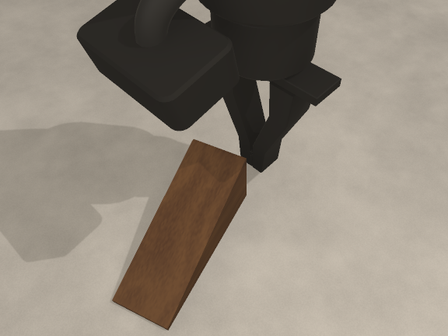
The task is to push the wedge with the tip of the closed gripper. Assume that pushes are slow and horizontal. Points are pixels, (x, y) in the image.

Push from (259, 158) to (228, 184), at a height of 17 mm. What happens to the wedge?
It slides along with almost no turn.
